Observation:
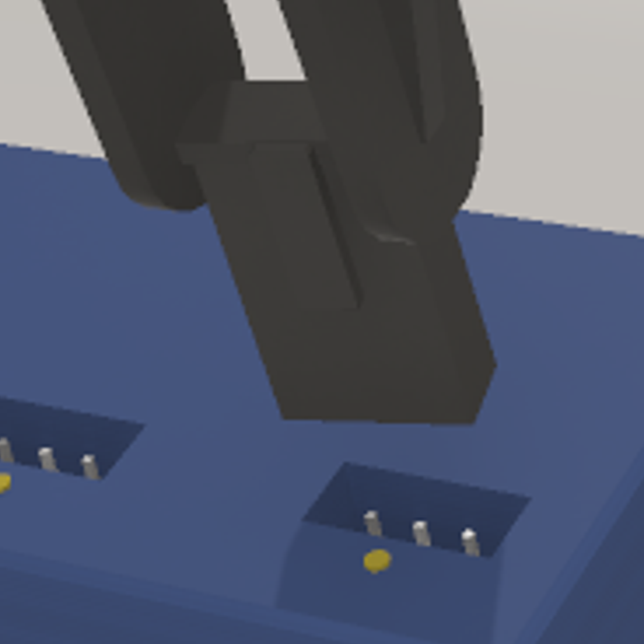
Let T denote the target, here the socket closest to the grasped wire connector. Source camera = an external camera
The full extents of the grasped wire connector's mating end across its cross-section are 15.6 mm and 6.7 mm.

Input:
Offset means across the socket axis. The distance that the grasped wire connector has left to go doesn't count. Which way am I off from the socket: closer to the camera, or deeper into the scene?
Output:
Deeper into the scene.
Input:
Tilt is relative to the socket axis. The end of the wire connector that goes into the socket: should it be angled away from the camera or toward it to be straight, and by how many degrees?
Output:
Toward the camera, 3°
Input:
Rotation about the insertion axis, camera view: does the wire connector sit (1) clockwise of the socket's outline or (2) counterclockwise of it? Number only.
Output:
2
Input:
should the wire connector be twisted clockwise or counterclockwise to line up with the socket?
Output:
clockwise
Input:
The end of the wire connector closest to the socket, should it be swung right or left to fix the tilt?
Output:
It should be swung left.
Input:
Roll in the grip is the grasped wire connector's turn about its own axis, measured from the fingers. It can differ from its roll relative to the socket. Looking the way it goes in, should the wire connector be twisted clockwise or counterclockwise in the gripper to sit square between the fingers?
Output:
It should be twisted clockwise in the gripper.
